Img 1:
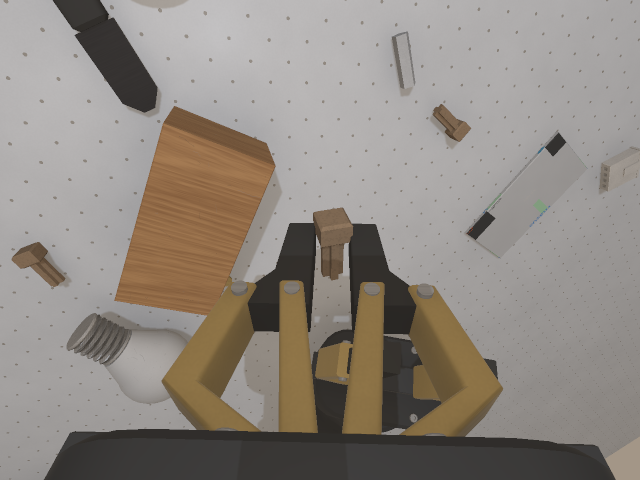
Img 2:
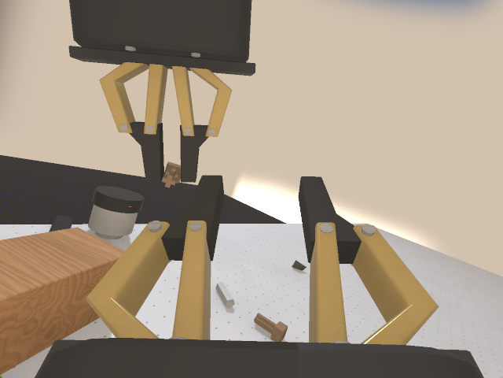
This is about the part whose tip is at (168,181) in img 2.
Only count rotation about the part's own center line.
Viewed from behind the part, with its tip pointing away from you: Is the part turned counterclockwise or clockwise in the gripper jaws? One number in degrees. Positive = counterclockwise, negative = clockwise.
16
